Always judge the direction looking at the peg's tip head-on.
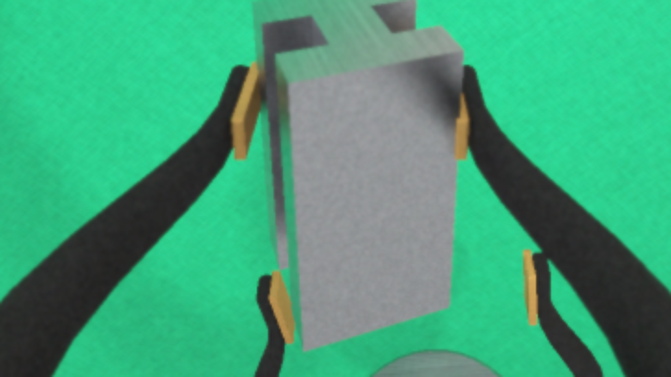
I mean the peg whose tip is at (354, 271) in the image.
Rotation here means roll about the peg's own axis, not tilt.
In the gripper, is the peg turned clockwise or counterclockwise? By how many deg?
clockwise, 20°
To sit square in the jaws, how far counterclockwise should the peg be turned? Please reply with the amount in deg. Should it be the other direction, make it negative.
+20
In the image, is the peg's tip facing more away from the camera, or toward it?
away
